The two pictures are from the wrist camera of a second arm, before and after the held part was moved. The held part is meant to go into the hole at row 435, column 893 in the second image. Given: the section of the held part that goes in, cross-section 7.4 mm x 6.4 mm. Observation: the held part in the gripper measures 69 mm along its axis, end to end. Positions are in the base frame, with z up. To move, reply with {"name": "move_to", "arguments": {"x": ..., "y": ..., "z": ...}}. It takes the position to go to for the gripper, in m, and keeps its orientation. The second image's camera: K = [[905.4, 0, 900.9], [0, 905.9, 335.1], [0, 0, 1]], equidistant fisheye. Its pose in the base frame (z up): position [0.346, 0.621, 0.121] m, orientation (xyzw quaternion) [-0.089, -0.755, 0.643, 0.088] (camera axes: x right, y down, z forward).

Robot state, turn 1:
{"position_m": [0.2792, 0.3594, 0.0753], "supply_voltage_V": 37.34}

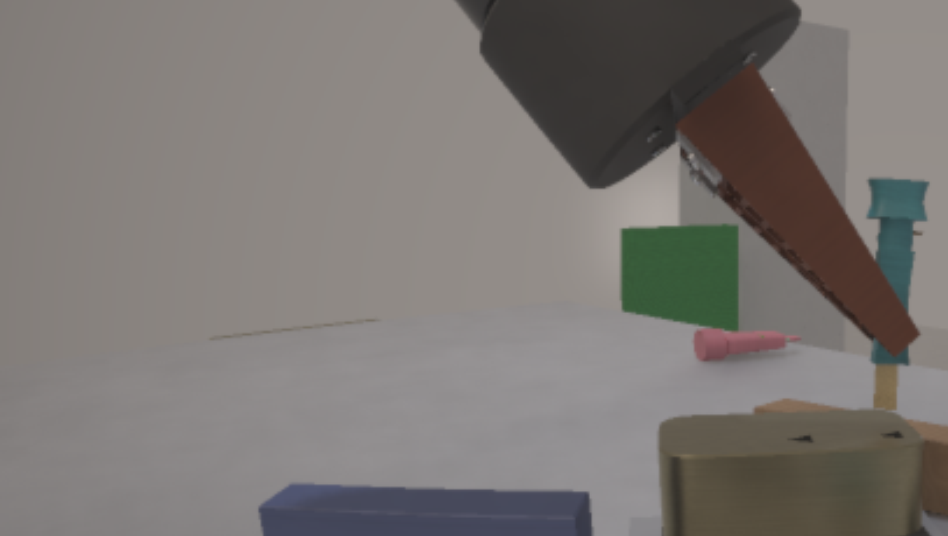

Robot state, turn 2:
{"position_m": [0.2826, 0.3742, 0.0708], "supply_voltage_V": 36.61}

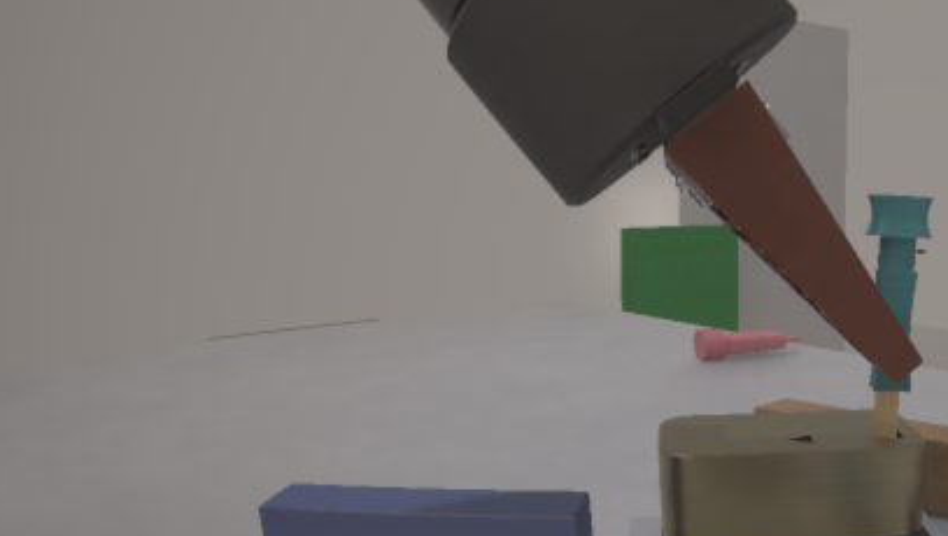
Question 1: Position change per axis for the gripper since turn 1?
[0.0034, 0.0148, -0.0045]
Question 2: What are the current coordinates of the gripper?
[0.2826, 0.3742, 0.0708]
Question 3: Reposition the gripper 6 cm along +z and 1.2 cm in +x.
{"name": "move_to", "arguments": {"x": 0.2946, "y": 0.3742, "z": 0.1308}}
